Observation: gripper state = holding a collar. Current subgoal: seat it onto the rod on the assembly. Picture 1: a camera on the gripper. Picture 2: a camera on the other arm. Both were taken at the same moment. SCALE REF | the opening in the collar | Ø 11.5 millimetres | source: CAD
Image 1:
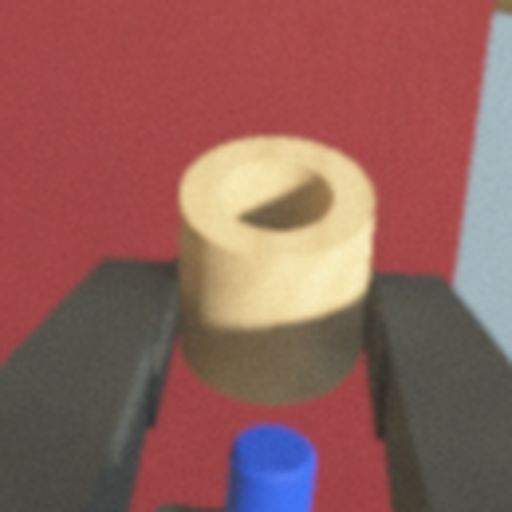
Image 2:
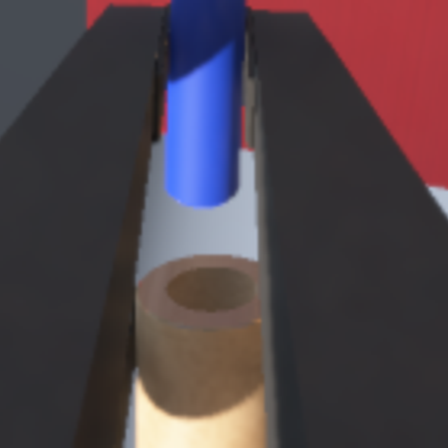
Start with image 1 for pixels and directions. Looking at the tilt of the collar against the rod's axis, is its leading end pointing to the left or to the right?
right
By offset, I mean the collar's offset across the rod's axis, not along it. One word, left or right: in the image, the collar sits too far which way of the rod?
left
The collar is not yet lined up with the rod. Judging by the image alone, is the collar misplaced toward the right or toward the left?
Toward the left
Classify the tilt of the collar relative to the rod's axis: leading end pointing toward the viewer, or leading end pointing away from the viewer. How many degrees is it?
9° away
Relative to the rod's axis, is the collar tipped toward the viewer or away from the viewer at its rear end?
toward
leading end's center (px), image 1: (270, 337)
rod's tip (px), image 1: (273, 448)
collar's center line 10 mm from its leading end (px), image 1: (273, 261)
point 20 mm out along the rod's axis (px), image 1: (292, 281)
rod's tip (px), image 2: (202, 189)
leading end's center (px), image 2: (212, 288)
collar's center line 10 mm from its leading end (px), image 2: (212, 369)
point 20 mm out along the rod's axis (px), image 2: (197, 336)
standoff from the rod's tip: 13.2 mm
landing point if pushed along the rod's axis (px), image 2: (215, 190)
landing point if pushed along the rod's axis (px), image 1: (258, 446)
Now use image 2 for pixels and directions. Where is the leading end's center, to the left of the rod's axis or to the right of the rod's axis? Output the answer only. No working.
right
